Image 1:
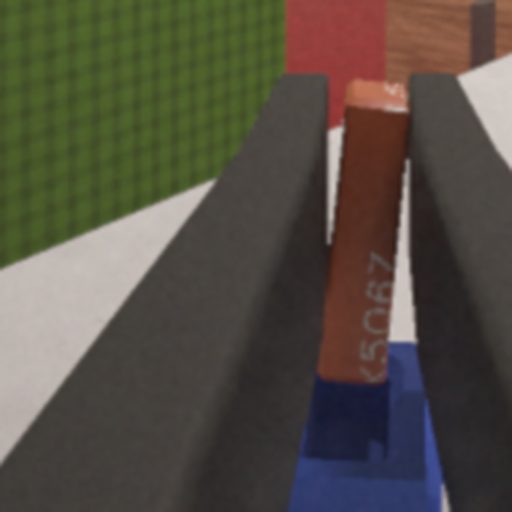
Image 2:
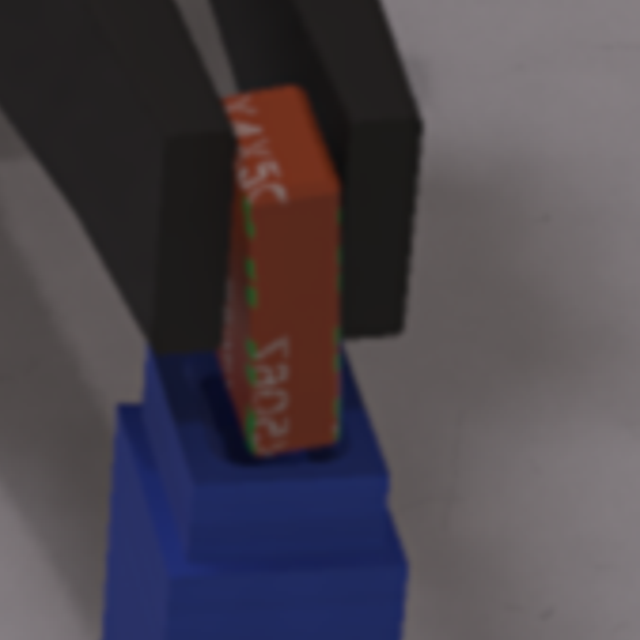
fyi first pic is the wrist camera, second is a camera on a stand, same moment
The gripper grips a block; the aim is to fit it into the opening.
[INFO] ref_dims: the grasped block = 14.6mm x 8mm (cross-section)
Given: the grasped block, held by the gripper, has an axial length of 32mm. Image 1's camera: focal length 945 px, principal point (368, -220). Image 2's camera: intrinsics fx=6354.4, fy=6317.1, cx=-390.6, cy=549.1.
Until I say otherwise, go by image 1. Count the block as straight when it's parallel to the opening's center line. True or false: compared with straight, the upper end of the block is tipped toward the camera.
False
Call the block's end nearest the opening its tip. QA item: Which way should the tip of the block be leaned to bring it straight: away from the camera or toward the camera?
The tip should be leaned 9° away from the camera.
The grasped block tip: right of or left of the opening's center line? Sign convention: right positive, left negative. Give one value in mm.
0.2
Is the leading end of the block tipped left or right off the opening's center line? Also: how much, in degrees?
Left, 6°
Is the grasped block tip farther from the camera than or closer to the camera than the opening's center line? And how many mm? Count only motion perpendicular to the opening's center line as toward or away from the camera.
Farther, 3.8 mm
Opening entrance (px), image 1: (349, 401)
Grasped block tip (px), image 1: (350, 357)
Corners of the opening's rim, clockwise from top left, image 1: (316, 358), (391, 361), (387, 451), (300, 448)
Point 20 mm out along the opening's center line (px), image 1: (349, 232)
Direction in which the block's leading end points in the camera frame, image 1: [-0.11, 0.98, -0.15]
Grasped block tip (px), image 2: (277, 402)
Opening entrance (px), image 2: (266, 405)
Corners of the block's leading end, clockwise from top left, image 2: (227, 361), (295, 349), (328, 443), (259, 455)
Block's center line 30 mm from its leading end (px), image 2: (276, 152)
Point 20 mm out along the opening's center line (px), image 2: (281, 219)
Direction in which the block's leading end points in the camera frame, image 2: [0.08, 0.71, 0.70]
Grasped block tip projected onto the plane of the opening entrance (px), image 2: (275, 428)
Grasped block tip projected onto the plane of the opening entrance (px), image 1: (350, 380)
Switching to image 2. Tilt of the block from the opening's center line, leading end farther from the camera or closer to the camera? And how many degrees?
Farther, 10°
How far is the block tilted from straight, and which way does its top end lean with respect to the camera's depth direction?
10 degrees, top end toward the camera
